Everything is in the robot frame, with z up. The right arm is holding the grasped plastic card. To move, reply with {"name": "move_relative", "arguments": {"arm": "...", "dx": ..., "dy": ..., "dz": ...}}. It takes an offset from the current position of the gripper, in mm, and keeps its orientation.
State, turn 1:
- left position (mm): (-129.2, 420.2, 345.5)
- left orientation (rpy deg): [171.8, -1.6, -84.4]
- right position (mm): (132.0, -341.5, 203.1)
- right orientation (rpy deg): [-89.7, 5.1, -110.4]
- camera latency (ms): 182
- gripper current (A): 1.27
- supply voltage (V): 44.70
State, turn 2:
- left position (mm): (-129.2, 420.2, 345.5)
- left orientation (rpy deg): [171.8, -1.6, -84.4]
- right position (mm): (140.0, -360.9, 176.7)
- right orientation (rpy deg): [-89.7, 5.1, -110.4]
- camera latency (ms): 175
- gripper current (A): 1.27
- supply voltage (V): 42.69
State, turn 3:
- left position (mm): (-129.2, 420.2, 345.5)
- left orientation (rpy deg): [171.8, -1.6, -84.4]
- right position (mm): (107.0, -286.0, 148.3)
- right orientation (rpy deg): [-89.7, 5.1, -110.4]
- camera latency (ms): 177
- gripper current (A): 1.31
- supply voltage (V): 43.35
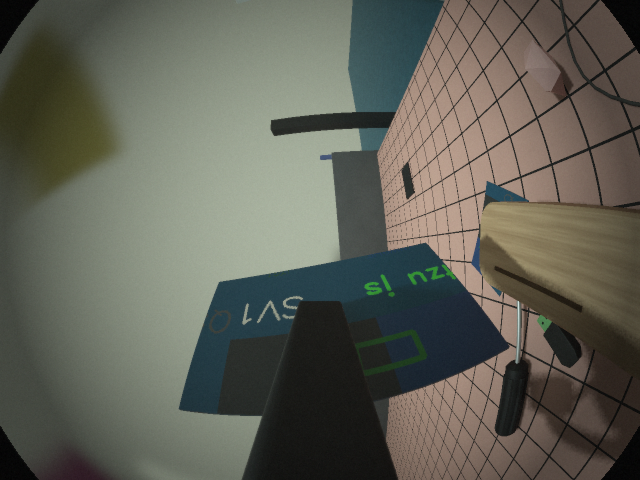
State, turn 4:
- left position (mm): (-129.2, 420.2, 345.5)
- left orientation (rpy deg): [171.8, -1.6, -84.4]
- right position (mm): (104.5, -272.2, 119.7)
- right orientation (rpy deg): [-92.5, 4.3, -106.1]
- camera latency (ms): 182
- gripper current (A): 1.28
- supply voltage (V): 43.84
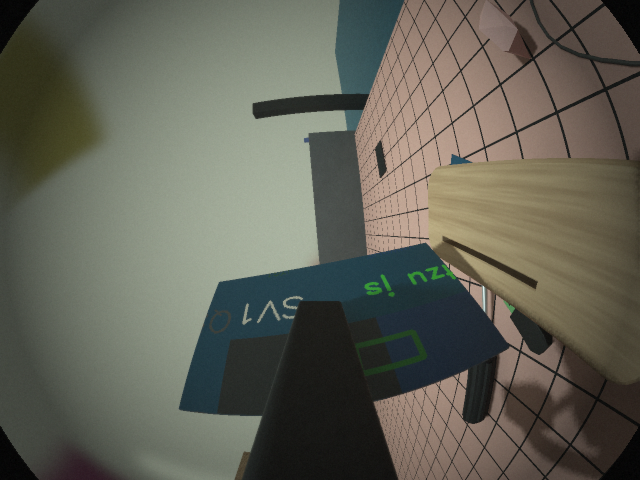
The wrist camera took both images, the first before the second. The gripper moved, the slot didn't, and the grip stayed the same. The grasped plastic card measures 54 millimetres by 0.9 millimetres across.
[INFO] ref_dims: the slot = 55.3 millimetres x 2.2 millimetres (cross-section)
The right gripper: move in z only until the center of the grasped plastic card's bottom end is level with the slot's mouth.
{"name": "move_relative", "arguments": {"arm": "right", "dx": 0.0, "dy": 0.0, "dz": -10.5}}

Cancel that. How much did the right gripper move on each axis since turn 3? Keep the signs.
(-2.5, 13.8, -28.6)
